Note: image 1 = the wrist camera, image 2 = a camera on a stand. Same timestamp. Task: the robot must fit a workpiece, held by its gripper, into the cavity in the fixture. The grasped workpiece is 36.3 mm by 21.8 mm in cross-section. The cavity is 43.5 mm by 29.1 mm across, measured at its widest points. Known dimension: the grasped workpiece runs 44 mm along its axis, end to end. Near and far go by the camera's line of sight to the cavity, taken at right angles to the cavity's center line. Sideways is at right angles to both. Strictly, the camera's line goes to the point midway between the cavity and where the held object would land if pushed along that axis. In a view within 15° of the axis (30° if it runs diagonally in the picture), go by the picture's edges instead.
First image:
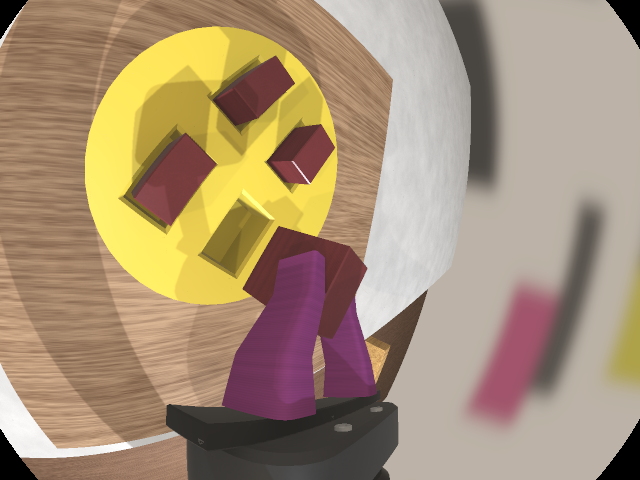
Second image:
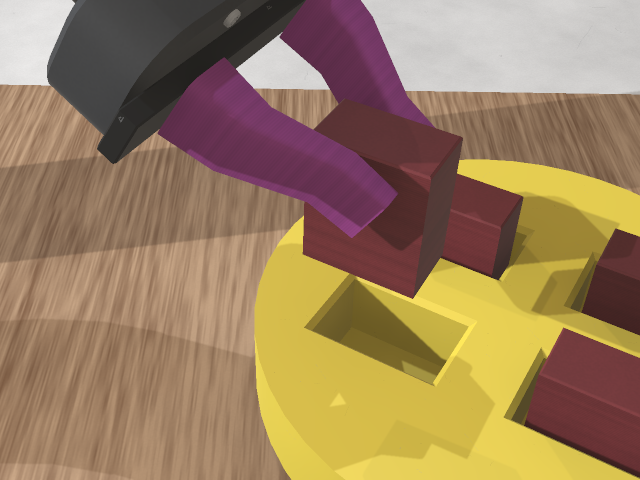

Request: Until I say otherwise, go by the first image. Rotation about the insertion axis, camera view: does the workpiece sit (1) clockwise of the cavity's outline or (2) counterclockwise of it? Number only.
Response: 2
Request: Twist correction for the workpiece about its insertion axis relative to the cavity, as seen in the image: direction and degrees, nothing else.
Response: clockwise 2°
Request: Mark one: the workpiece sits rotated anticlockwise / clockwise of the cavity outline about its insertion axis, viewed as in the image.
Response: anticlockwise
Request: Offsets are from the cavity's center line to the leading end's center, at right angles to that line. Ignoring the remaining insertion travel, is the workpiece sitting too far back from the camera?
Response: Yes.
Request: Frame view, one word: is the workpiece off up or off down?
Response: down
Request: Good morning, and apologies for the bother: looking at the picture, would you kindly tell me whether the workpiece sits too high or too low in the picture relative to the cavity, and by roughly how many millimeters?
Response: Too low, by 6.4 mm
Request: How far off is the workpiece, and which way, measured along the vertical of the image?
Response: 6.4 mm toward the bottom
